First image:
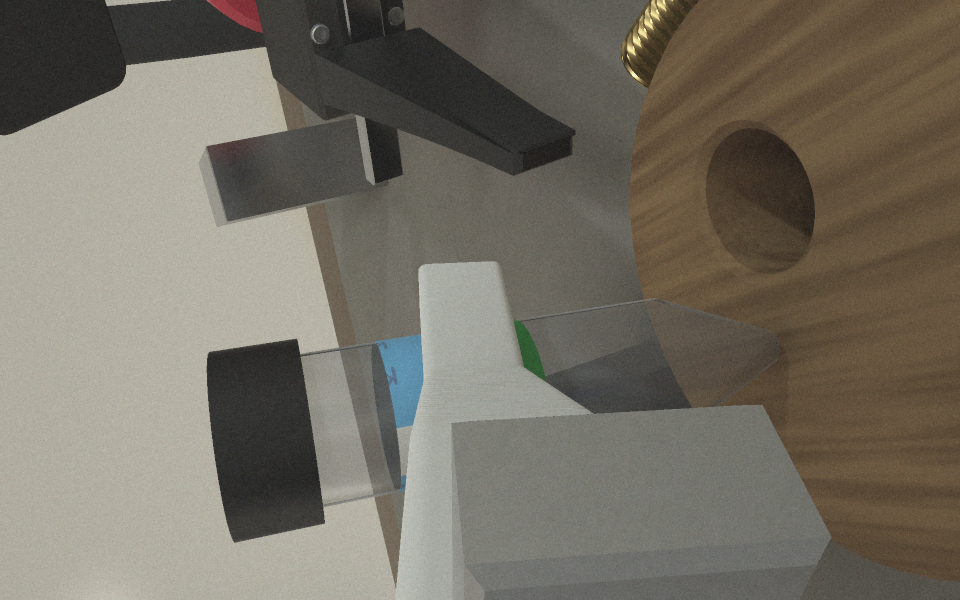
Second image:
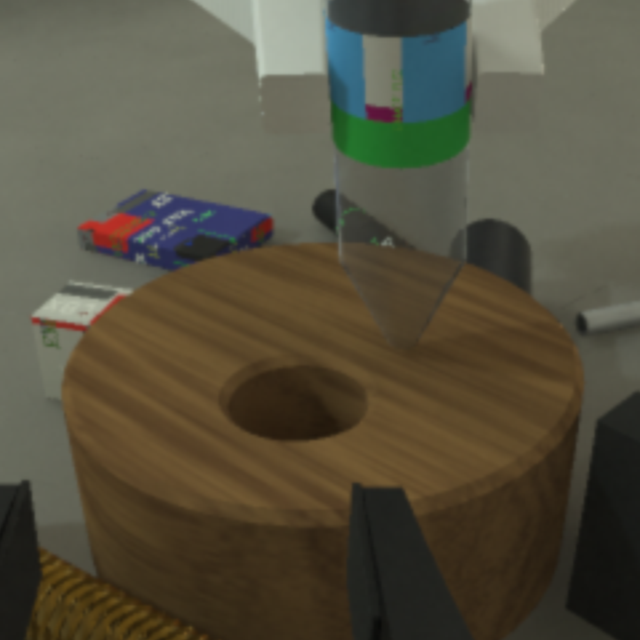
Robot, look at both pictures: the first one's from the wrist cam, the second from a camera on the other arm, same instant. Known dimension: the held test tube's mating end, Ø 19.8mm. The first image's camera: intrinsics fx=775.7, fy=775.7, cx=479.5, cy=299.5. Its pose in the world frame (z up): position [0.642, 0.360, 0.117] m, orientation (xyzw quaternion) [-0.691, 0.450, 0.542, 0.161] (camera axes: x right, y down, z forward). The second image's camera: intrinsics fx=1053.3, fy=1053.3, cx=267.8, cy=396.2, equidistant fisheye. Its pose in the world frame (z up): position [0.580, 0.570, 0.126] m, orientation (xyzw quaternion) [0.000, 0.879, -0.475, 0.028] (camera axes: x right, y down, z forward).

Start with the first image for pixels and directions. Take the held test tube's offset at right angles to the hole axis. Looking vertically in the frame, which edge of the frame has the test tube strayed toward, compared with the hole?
The bottom edge
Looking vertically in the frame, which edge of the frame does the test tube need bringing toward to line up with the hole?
The top edge
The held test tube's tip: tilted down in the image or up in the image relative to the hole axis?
down
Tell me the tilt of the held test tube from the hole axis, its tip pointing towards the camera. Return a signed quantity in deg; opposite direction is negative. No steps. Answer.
6
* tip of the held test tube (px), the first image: (769, 346)
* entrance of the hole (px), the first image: (748, 204)
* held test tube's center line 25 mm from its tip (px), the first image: (617, 374)
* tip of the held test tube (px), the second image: (403, 340)
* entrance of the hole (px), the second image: (298, 394)
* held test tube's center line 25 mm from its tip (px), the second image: (402, 214)
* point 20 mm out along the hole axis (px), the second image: (293, 280)
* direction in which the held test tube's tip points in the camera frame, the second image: [0.08, 0.73, 0.68]
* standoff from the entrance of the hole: 2.1 mm
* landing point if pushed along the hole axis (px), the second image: (402, 351)
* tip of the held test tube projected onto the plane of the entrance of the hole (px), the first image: (780, 342)
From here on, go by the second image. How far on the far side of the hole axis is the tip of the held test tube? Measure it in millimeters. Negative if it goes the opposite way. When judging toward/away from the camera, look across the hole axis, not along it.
13.1
